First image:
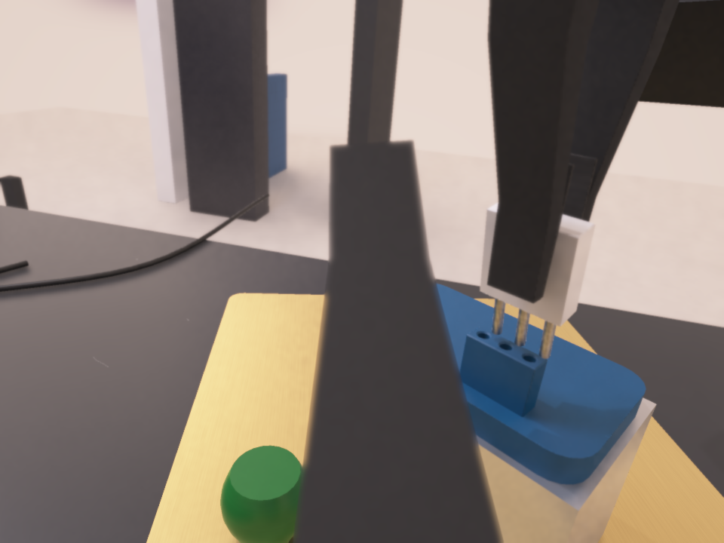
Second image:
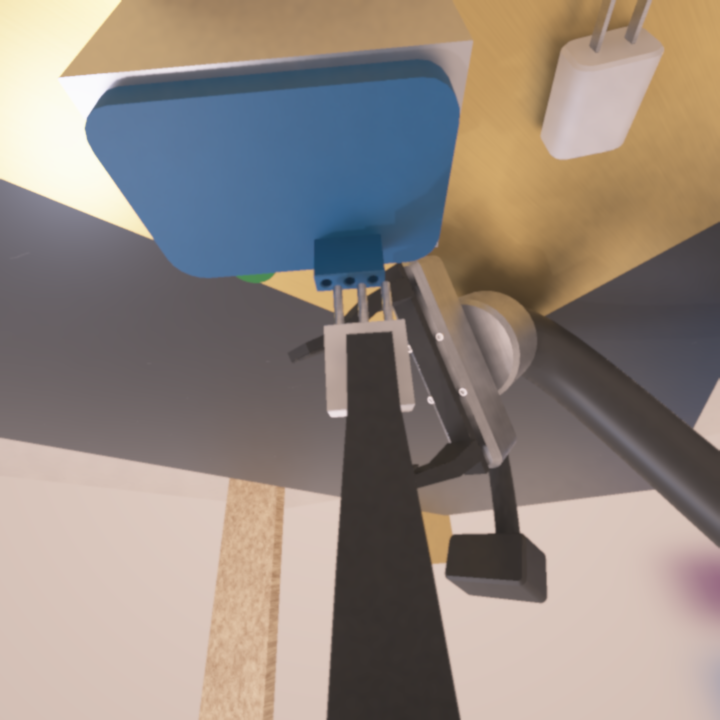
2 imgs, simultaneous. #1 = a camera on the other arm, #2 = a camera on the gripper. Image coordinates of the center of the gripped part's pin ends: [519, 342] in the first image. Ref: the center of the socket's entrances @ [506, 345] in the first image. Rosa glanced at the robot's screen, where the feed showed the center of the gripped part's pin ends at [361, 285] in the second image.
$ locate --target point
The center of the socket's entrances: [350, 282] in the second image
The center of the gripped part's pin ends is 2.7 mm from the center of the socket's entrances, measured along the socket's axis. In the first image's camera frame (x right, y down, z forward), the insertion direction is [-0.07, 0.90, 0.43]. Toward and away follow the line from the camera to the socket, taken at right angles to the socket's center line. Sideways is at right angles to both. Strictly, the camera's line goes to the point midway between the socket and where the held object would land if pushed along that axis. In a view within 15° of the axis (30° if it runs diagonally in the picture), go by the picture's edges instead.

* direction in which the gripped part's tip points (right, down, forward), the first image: [0.06, 0.84, 0.54]
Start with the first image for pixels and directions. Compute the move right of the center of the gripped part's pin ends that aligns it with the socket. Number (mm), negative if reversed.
-3.7
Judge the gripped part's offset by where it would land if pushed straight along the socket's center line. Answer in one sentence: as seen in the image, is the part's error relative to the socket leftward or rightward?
Its error is rightward.
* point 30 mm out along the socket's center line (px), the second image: [354, 357]
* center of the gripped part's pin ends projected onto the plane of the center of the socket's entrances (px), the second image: [360, 279]
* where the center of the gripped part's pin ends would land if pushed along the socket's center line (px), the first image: [518, 350]
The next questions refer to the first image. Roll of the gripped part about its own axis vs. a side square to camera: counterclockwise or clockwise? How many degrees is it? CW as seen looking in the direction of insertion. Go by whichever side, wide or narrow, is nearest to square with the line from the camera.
25 degrees clockwise
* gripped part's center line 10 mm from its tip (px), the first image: [523, 316]
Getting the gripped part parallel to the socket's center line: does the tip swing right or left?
left
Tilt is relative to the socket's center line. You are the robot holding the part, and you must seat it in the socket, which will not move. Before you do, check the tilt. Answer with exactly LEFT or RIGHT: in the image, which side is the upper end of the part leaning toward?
LEFT
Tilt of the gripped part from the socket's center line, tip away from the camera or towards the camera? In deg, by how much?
10 degrees away
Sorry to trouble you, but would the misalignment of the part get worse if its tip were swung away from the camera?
Yes
